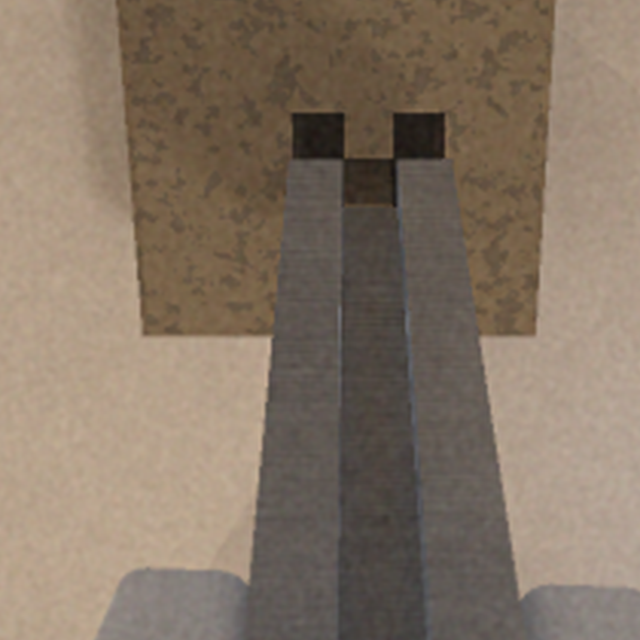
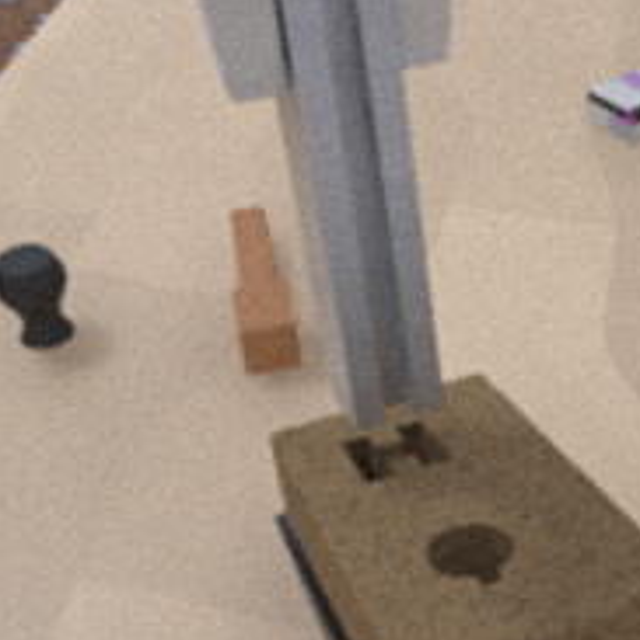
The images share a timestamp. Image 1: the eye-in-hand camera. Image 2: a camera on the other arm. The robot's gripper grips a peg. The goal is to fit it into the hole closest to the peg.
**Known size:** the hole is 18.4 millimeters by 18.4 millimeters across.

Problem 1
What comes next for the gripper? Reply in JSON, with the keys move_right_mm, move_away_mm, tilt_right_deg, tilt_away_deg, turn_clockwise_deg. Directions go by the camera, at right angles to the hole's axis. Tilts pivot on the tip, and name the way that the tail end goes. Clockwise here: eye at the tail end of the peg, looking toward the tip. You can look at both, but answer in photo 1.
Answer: {"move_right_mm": -0.1, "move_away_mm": -0.1, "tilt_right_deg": 0, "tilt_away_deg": 0, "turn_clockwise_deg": 0}

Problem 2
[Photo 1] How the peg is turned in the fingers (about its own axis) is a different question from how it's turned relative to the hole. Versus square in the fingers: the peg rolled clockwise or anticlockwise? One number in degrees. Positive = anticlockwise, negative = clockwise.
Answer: +2

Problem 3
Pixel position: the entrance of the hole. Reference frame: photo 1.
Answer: [368, 181]

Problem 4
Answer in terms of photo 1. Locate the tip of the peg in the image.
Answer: [370, 228]

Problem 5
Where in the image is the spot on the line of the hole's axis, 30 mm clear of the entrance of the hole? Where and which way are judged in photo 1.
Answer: [371, 312]

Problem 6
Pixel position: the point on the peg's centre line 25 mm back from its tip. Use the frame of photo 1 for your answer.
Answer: [373, 350]

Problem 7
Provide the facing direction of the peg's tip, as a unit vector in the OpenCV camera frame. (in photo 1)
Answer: [0.03, -0.41, 0.91]

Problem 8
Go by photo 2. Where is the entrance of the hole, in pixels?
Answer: [395, 450]

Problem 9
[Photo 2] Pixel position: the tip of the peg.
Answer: [386, 401]

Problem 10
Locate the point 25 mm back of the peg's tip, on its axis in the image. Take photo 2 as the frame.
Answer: [368, 286]

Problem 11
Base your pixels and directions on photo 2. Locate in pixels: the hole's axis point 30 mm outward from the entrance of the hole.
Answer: [374, 318]

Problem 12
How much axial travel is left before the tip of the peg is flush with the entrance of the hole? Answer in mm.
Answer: 11.7 mm

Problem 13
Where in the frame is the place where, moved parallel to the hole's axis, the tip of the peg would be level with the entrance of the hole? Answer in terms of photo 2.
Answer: [394, 450]

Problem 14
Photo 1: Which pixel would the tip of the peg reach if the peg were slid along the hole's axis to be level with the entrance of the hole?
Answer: [369, 182]
